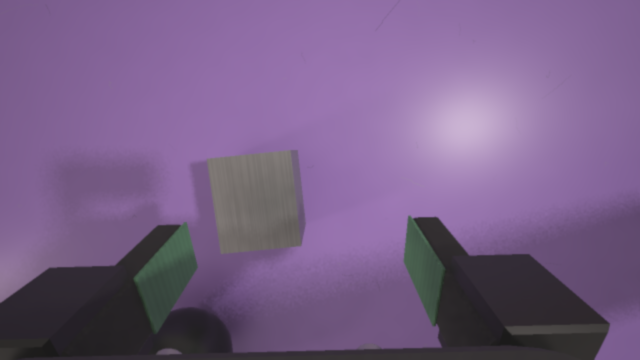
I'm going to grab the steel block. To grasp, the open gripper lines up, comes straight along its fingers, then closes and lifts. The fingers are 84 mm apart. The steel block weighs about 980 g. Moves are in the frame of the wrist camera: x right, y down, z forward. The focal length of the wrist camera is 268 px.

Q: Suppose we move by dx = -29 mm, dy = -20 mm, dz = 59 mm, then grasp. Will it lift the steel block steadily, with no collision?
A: Yes.

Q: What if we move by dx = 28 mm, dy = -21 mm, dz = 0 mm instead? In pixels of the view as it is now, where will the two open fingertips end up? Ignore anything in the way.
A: [262, 192] and [475, 185]

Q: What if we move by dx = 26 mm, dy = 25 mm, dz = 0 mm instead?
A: [259, 307] and [472, 301]

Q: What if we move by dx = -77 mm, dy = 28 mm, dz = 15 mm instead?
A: [38, 299] and [224, 294]

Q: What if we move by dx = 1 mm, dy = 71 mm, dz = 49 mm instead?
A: [234, 346] and [379, 342]

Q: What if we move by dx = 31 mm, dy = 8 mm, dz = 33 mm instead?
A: [283, 244] and [445, 240]

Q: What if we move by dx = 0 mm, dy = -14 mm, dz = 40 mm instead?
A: [227, 201] and [381, 196]

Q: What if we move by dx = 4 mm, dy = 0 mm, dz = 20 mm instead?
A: [221, 235] and [401, 229]

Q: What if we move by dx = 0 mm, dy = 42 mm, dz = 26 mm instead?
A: [217, 318] and [388, 313]
